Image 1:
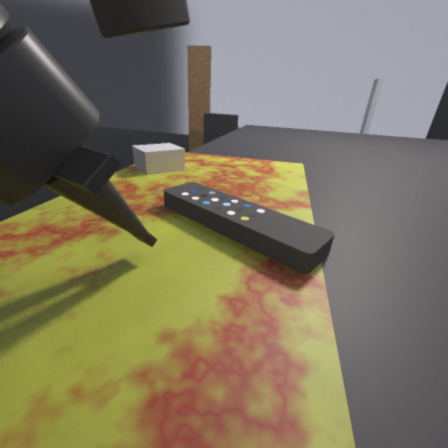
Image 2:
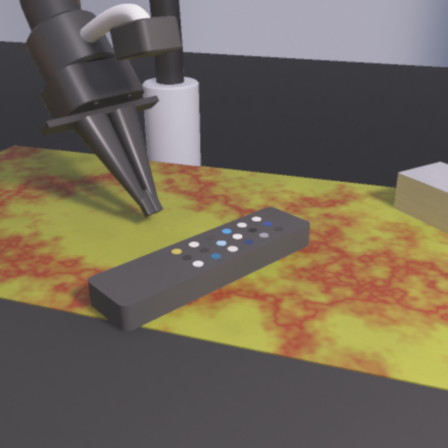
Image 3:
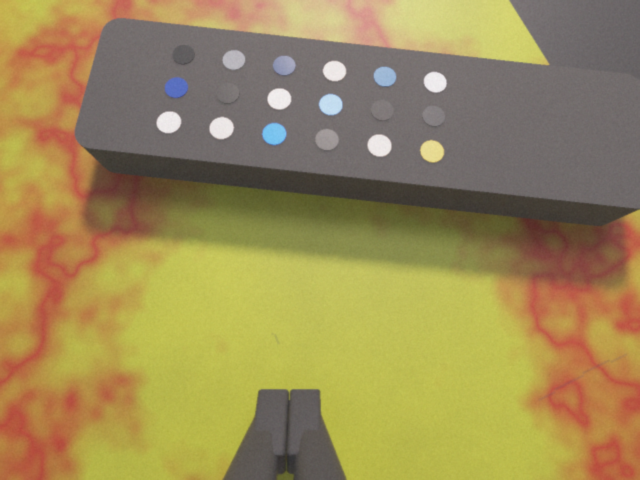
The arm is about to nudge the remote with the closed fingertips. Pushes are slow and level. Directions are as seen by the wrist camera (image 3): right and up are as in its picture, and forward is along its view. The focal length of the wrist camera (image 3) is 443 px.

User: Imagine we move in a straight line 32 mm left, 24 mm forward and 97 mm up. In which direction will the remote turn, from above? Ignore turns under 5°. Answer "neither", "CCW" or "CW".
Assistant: CW

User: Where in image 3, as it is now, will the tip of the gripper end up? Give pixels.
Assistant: (195, 73)

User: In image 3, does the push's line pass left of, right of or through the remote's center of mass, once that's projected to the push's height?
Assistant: Left of it
